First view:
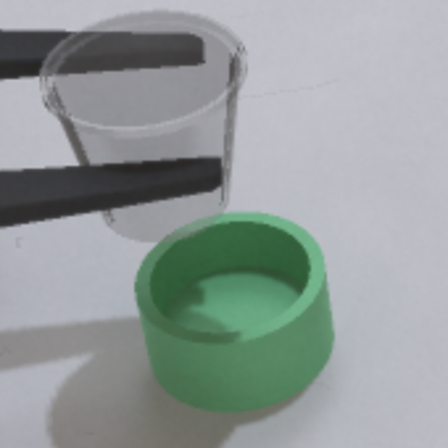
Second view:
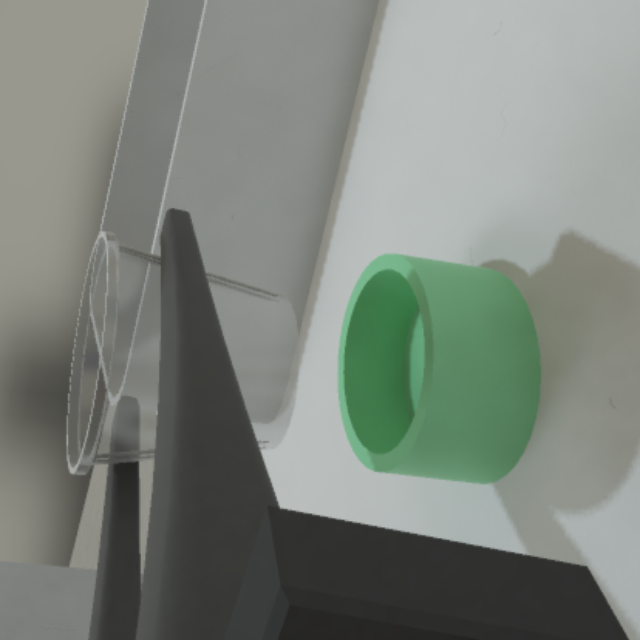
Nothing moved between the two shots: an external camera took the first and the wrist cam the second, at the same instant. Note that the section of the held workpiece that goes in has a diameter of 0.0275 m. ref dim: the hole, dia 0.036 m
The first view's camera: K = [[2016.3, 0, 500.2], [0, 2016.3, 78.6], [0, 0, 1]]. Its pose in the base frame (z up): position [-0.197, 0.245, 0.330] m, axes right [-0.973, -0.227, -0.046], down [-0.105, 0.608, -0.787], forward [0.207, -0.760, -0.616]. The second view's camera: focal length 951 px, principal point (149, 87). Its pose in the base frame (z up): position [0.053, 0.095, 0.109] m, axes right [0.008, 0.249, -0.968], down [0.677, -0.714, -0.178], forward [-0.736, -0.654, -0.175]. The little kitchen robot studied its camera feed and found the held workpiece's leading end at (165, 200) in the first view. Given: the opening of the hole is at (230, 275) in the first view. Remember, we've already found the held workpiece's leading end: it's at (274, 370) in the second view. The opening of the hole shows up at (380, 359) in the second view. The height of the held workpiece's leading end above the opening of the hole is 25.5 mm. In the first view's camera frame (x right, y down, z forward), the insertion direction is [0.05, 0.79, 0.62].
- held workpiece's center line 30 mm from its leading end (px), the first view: (146, 88)
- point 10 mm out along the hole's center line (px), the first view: (224, 242)
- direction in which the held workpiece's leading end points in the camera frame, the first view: [0.03, 0.81, 0.59]
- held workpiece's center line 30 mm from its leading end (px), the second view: (114, 351)
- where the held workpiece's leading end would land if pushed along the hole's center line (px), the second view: (401, 387)
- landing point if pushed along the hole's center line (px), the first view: (182, 286)
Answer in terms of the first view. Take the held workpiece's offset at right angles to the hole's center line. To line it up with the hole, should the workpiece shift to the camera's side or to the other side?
the other side
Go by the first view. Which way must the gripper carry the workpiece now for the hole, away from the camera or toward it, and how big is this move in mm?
Away from the camera, 1 mm.
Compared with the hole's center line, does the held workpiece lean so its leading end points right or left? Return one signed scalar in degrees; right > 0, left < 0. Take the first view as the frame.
-1.4
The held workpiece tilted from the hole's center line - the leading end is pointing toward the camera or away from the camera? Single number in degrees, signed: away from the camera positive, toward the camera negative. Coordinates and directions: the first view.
-1.7
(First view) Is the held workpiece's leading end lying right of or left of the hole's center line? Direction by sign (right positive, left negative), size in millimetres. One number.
-11
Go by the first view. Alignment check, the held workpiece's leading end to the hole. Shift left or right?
right
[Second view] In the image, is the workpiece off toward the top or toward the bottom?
Bottom
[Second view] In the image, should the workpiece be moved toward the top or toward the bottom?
Top
